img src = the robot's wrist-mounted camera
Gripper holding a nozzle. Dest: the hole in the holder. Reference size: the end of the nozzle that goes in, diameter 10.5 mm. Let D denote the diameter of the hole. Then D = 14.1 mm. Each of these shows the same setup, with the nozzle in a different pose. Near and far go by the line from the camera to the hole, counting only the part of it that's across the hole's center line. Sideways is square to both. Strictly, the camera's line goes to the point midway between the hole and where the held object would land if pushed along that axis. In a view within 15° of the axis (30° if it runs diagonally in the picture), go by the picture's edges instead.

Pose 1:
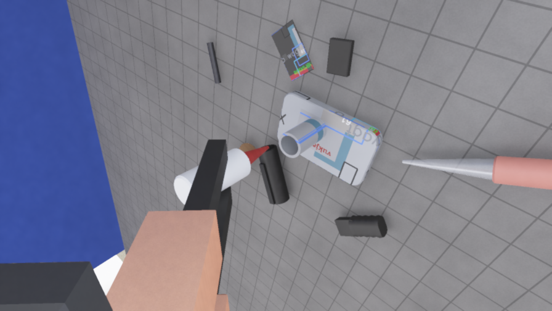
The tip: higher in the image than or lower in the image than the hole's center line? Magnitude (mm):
6.6 mm higher

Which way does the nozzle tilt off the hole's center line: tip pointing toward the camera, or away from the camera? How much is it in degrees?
1 deg away

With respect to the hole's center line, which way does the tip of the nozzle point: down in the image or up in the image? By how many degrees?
2 deg down

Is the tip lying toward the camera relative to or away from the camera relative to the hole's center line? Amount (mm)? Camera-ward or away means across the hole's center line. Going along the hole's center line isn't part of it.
7.1 mm away
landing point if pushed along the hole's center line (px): (277, 141)

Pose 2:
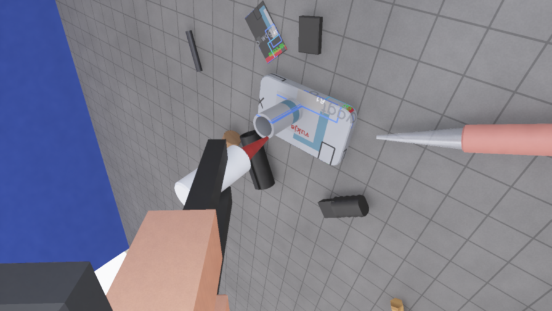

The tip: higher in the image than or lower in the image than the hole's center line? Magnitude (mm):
7.7 mm lower

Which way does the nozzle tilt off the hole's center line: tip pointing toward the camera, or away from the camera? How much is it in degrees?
3 deg toward

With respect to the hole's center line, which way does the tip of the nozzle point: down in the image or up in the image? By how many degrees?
4 deg up

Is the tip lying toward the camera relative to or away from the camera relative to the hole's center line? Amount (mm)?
4.4 mm toward
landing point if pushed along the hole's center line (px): (273, 134)

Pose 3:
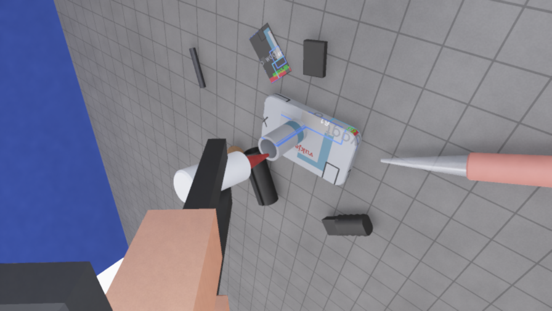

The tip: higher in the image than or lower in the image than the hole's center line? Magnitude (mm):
3.3 mm lower

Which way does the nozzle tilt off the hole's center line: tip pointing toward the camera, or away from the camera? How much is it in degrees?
7 deg away

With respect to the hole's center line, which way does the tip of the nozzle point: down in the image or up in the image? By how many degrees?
9 deg down
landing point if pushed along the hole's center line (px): (270, 153)

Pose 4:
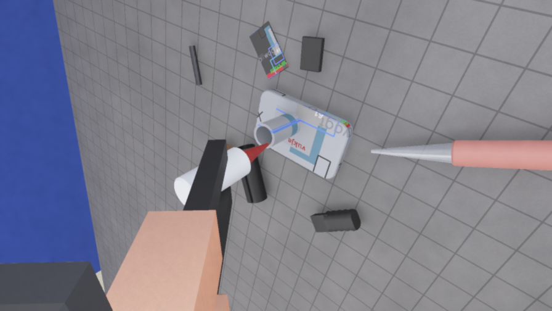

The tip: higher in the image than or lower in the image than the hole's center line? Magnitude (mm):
6.0 mm lower

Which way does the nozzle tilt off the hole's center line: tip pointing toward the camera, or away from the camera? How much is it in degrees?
5 deg toward

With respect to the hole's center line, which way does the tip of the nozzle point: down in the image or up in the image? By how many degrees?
3 deg up

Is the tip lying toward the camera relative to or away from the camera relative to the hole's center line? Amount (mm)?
7.4 mm toward
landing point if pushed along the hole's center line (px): (275, 140)

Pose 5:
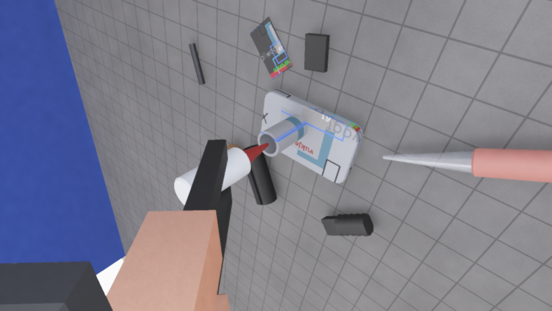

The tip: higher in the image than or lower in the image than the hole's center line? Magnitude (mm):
0.0 mm

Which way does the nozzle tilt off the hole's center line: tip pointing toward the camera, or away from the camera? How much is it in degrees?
0 deg

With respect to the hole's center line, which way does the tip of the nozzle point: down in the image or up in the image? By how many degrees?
0 deg

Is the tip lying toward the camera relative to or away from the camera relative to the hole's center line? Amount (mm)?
0.0 mm
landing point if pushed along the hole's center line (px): (267, 144)

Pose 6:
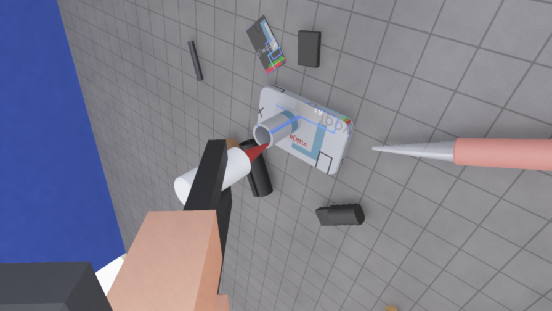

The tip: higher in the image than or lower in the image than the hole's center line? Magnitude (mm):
6.3 mm lower

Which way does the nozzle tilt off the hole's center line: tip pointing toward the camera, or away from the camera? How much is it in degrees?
0 deg

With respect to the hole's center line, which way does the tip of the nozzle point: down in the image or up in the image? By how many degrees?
0 deg

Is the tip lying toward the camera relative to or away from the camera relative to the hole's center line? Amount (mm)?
7.4 mm toward
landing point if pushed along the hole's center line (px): (273, 140)

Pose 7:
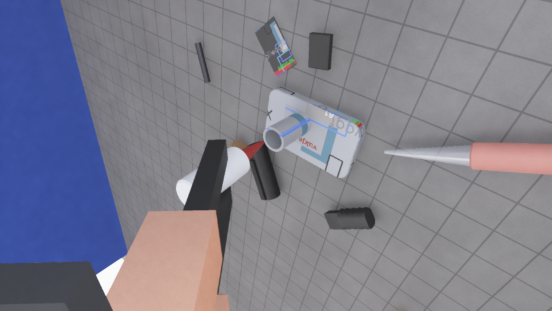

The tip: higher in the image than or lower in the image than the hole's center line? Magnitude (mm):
2.0 mm higher

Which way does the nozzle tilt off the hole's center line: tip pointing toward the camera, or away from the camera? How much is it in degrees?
4 deg away

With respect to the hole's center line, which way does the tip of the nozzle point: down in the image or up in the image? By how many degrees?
4 deg up

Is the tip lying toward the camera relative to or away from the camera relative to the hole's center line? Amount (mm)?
1.1 mm away
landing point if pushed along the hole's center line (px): (270, 137)

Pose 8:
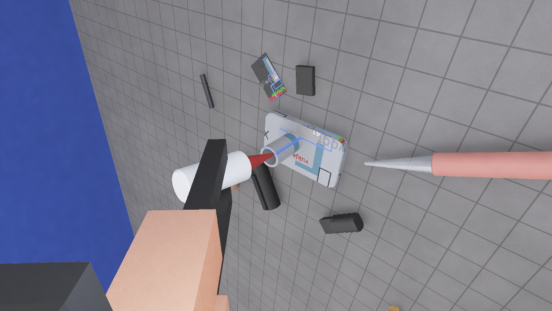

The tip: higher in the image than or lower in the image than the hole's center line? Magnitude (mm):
0.0 mm

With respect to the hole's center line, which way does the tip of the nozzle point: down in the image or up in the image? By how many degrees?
10 deg down

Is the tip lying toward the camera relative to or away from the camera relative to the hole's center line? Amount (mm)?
32.8 mm toward
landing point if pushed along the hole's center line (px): (294, 140)
